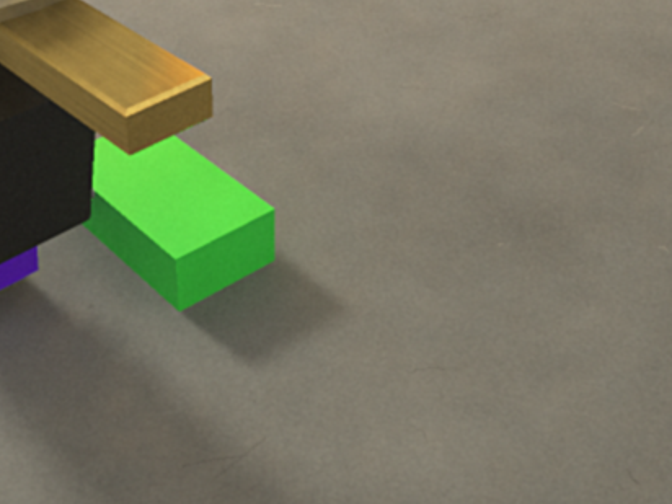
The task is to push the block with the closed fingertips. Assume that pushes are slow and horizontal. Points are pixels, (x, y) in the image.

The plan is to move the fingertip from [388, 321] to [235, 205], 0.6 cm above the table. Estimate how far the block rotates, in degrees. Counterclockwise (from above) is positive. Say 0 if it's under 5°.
15
